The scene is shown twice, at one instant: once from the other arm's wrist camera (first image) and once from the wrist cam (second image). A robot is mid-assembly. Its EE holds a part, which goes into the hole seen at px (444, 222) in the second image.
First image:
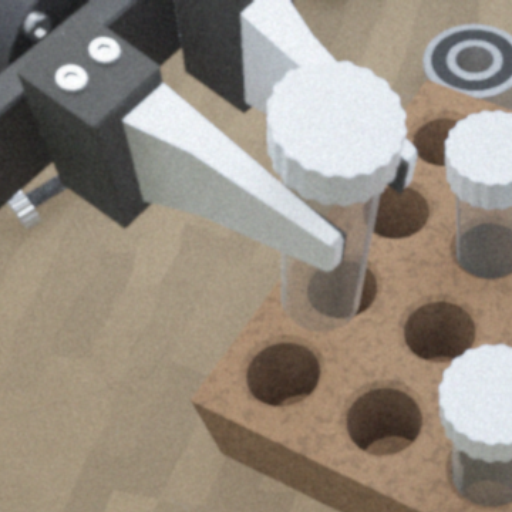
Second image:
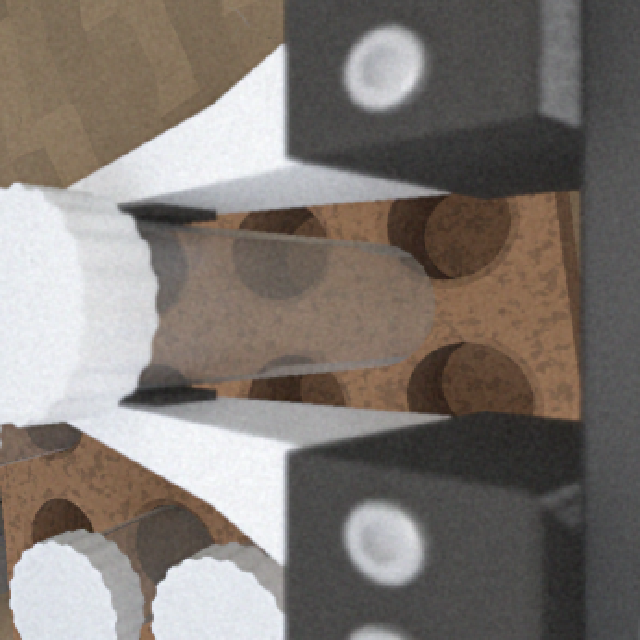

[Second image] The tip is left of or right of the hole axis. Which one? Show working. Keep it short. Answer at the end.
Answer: Tip at (376, 305), hole at (444, 222)
Gap along the axis ≈ 20.9 mm
Pushed straight in, it lands at (409, 304)
Its miss has a component of 33.9 px left
Scale that way ≈ 6.06 px/mm
Offset = 33.9 / 6.06 = 5.6 mm
So: left
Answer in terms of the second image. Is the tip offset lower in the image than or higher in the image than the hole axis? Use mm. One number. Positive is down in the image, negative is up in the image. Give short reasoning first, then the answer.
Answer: Tip at (376, 305), hole at (444, 222)
Gap along the axis ≈ 20.9 mm
Pushed straight in, it lands at (409, 304)
Its miss has a component of 80.8 px down in the image
Scale that way ≈ 5.61 px/mm
Offset = 80.8 / 5.61 = 14.4 mm
So: 14.4
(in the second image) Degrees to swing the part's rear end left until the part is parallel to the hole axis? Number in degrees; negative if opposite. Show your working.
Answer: Tip at (376, 305)
50 mm back along its center line: (153, 305)
If it were straight, that would be at (243, 308)
The difference has a component of 95.5 px left
At about 7.99 px/mm, that's 95.5 / 7.99 = 12.0 mm
Its rear end leans asin(12.0 / 50) = 14° that way, so its tip points right
So: -14
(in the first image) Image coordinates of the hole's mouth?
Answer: (282, 371)
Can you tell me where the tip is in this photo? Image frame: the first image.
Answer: (320, 298)
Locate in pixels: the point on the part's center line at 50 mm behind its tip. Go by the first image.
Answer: (331, 184)
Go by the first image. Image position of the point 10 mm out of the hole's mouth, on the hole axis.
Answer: (274, 351)
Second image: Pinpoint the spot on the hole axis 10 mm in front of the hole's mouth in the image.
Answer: (431, 217)
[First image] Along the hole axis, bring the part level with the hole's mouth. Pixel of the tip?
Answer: (331, 342)
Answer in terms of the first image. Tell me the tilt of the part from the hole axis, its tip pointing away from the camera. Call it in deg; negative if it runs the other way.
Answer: 11
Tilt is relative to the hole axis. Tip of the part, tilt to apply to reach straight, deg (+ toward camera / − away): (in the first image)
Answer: 11°
